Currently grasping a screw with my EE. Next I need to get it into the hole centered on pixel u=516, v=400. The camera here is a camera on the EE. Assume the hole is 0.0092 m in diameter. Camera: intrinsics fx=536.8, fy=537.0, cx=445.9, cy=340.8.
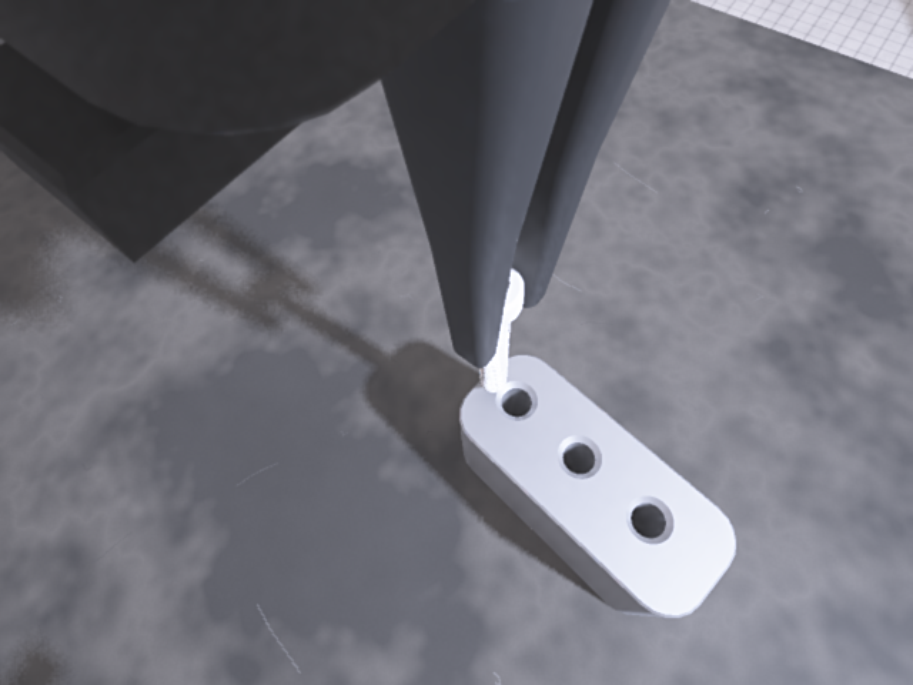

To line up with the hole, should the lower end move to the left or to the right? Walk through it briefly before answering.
Lower end at (492, 380), hole at (516, 400)
Gap along the axis ≈ 4.9 mm
Pushed straight in, it lands at (492, 386)
Its miss has a component of 25.6 px to the left
Scale that way ≈ 3.37 px/mm
Offset = 25.6 / 3.37 = 7.6 mm
Answer: right
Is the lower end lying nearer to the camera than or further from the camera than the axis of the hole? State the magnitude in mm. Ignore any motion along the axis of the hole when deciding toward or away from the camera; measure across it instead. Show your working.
Lower end at (492, 380), hole at (516, 400)
Gap along the axis ≈ 4.9 mm
Pushed straight in, it lands at (492, 386)
Its miss has a component of 11.4 px further from the camera
Scale that way ≈ 3.15 px/mm
Offset = 11.4 / 3.15 = 3.6 mm
Answer: 3.6 mm further
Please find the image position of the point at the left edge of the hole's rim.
(501, 398)
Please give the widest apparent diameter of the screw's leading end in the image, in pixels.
26
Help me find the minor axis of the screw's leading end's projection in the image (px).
24
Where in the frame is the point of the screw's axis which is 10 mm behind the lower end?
(493, 366)
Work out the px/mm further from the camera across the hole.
3.2
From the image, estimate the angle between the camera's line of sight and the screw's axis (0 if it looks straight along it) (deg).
22
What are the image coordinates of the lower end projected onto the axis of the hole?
(517, 394)
